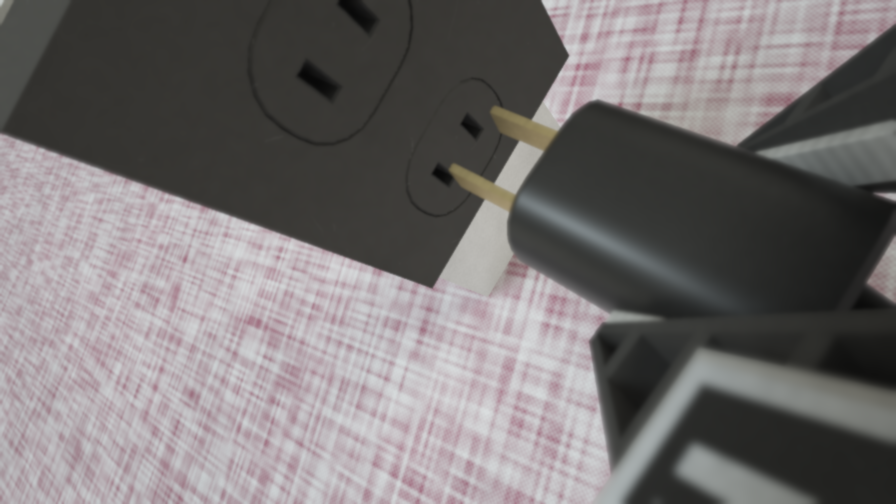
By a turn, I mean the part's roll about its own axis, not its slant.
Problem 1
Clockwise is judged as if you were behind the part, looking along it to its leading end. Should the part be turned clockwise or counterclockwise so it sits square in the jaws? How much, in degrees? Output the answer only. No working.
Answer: 10° clockwise
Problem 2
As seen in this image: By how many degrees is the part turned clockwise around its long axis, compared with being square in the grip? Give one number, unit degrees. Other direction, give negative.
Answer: -10
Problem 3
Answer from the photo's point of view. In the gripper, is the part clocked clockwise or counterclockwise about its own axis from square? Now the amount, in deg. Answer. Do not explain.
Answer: 10° counterclockwise
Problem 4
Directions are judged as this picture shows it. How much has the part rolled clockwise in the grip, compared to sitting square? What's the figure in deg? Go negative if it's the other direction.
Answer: -10
